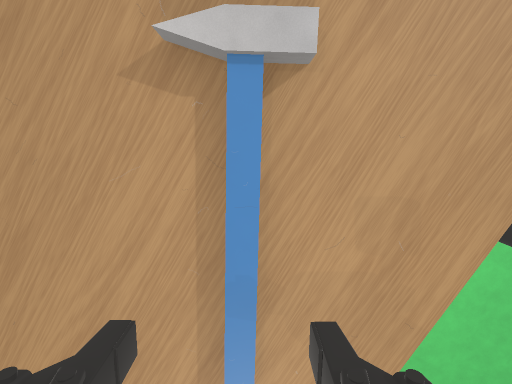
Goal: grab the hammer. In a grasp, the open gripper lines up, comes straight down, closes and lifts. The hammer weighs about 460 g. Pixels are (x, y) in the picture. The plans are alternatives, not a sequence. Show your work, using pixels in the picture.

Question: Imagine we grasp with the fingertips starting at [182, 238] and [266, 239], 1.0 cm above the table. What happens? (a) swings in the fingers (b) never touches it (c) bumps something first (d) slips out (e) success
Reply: Way in: clear.
The fingers overlap it by 0.9 cm from their tips.
Width at the pads: 2.4 cm
Once gripped, the pads press on it about 5° from head-on.
Weight: about 460 g
Center of mass: [250, 67], 11.8 cm horizontally from the middle of where it's gripped
That's more twist than the pads can resist.
Answer: a

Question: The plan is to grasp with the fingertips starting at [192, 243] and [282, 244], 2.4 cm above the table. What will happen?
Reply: Way in: clear.
Between the pads: nothing. They close 0.5 cm short of it.
Answer: The fingers miss it, and close on air.
